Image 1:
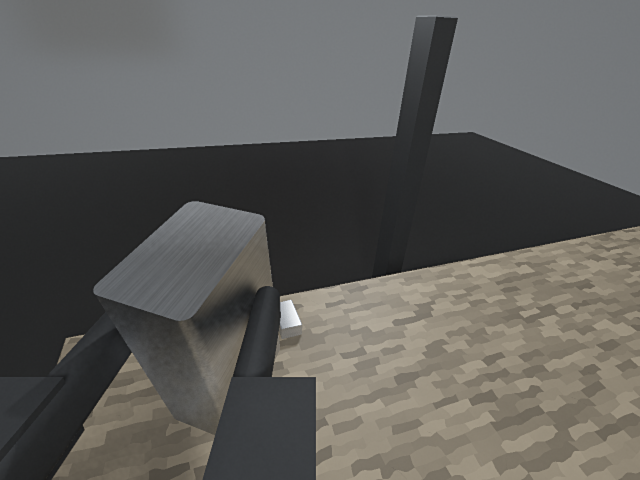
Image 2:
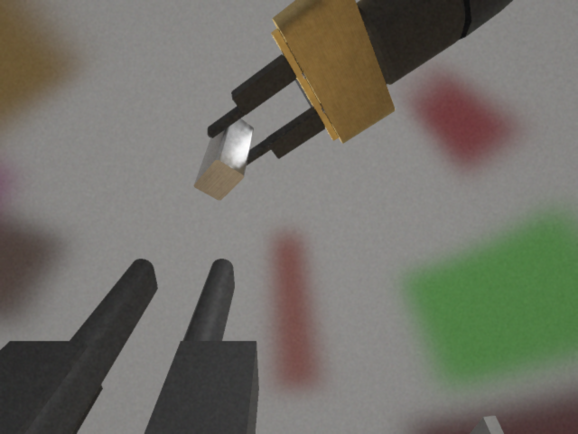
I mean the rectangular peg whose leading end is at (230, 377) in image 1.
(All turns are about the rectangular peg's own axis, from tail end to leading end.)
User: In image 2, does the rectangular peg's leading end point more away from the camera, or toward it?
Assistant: Toward
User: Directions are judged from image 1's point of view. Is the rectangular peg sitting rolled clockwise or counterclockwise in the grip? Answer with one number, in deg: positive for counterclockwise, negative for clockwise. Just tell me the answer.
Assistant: -19
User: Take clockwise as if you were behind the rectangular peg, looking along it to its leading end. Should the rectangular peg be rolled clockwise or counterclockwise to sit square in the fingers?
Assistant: Counterclockwise
